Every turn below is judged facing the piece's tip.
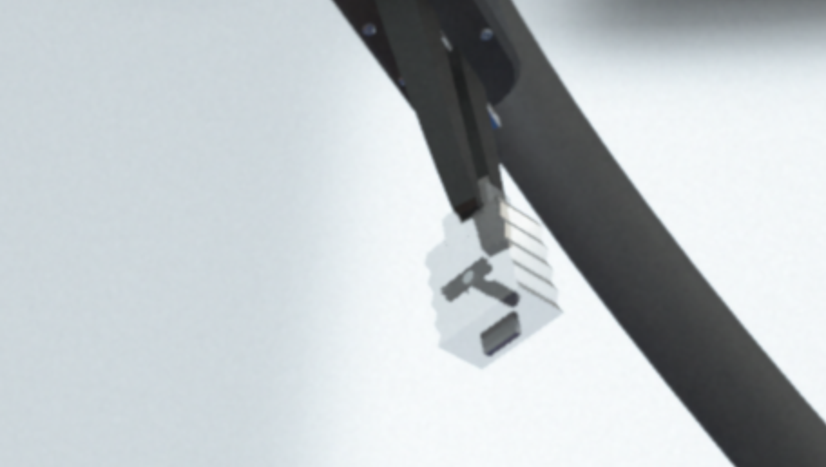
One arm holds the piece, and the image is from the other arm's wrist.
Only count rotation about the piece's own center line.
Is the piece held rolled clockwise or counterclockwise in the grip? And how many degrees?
counterclockwise, 19 degrees

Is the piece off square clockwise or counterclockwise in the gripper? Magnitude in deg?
counterclockwise, 19 degrees
